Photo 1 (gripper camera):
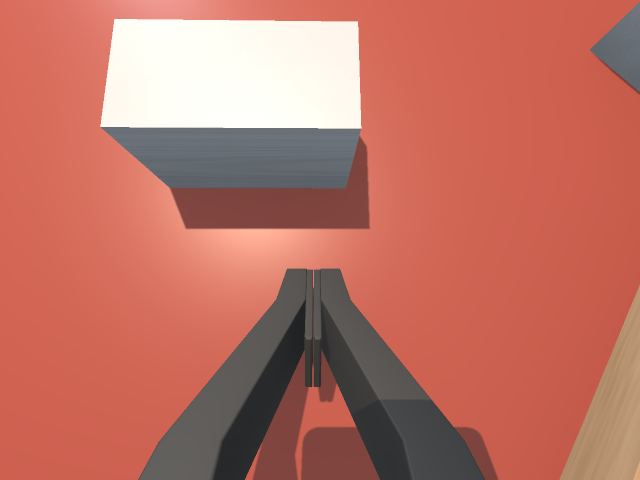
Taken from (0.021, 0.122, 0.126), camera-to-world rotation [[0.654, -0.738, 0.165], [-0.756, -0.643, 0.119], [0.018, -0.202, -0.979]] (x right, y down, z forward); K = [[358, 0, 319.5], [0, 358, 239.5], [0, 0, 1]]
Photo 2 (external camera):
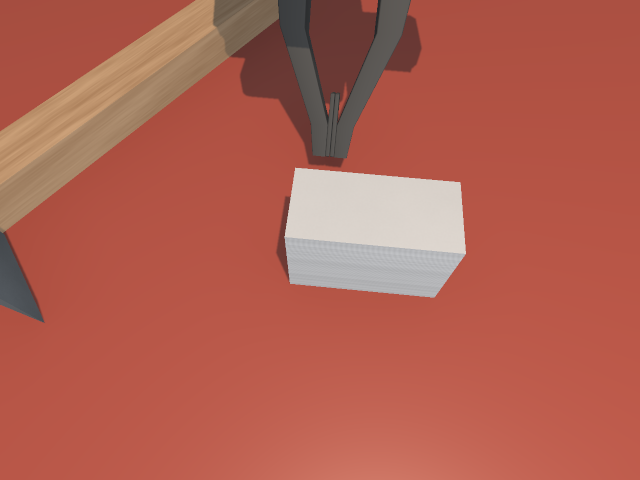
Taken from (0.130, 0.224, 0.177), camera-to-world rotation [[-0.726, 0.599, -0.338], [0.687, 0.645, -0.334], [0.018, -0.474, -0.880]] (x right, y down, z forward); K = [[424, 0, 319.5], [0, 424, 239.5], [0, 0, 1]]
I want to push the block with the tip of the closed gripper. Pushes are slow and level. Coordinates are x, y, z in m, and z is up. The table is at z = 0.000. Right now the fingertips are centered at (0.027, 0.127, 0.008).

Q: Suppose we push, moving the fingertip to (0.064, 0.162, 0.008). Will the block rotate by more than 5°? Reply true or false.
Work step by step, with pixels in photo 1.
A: The push goes from (313, 291) to (309, 148).
In photo 1, it goes mostly up.
The center of mass is at (249, 117). Projected to the push's height, it's at (256, 139).
The push's line passes right of the center of mass.
Pushing up, right of the center of mass, turns it counterclockwise.
Answer: true

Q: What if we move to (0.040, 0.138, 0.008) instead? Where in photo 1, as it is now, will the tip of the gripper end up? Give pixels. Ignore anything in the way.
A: (313, 239)

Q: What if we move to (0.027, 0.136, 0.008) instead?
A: (292, 273)
